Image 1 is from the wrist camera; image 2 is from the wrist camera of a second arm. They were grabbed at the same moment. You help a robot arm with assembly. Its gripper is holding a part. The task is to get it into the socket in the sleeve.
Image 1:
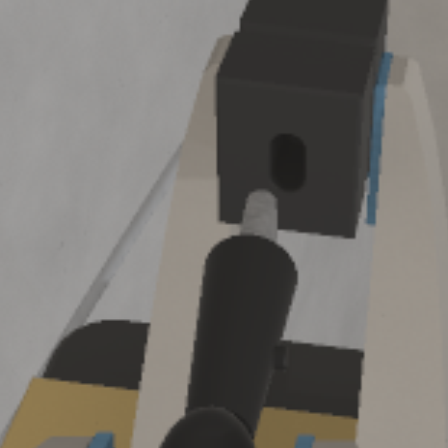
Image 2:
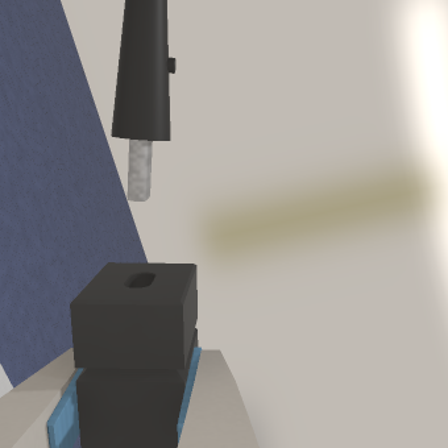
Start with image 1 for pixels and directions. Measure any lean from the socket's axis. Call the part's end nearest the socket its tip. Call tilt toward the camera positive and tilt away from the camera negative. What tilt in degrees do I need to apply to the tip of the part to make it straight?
+2°
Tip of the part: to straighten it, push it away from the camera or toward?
Toward
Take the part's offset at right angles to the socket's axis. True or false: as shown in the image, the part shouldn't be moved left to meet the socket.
True
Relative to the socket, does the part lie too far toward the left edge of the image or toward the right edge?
It lies too far toward the left edge.
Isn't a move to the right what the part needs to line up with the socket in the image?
Yes
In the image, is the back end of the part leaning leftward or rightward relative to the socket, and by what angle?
Rightward, 4°
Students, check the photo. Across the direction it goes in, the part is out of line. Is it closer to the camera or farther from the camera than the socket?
Closer
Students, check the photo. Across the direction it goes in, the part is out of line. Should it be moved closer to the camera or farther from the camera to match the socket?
Farther
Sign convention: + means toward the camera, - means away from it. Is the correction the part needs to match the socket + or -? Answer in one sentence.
The correction is -.
